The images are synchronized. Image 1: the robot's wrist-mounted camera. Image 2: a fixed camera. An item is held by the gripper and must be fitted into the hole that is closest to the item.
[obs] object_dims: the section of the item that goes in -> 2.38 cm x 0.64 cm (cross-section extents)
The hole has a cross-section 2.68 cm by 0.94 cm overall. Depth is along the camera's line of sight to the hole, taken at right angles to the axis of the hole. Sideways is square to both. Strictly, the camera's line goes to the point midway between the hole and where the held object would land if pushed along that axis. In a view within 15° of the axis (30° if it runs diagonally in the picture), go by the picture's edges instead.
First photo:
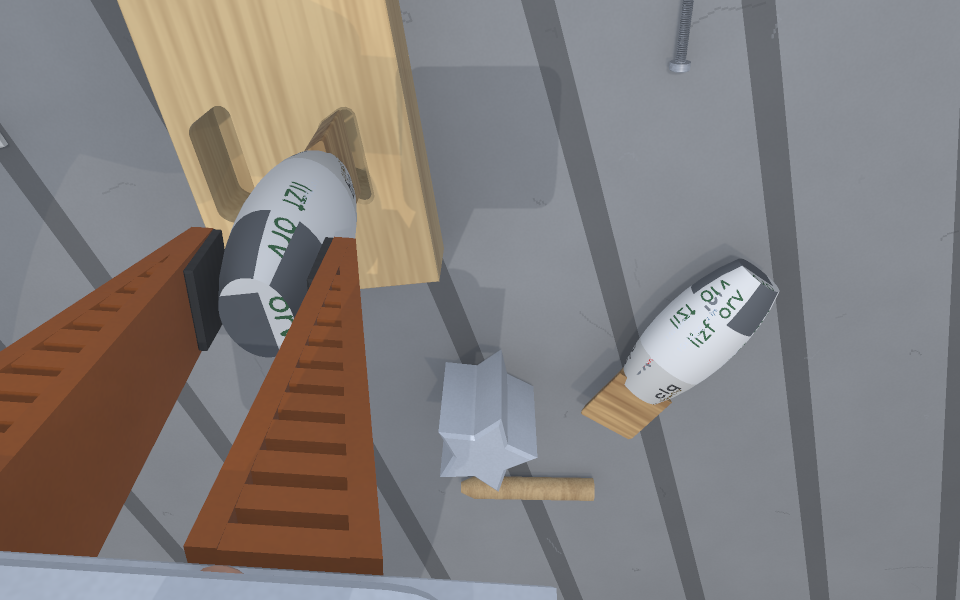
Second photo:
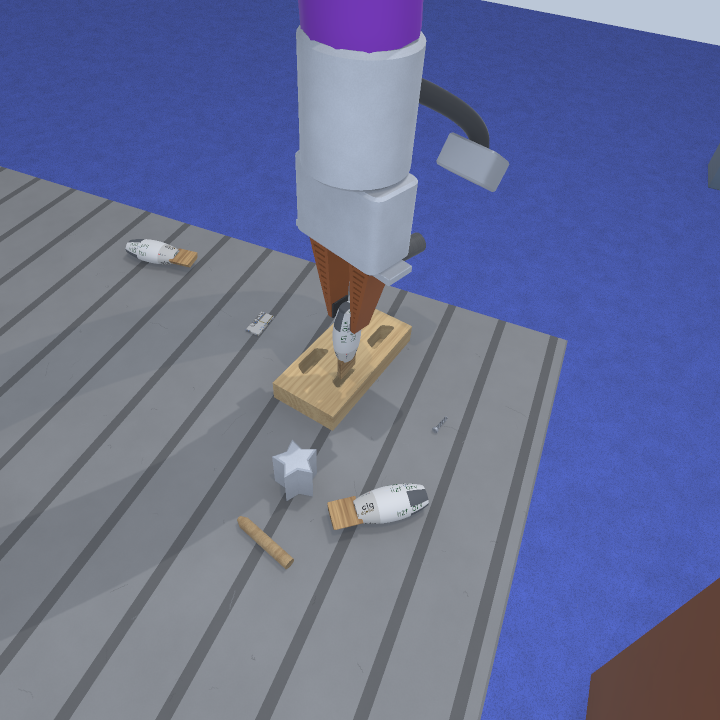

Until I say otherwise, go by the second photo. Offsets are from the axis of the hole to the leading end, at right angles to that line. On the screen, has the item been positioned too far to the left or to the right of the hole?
It has been positioned too far to the right.

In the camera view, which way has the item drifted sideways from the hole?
To the right

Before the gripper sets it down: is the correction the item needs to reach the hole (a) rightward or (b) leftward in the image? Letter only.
b

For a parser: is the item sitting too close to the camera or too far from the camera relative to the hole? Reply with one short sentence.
It is too far from the camera.

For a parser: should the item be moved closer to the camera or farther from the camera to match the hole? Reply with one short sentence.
It should be moved closer to the camera.
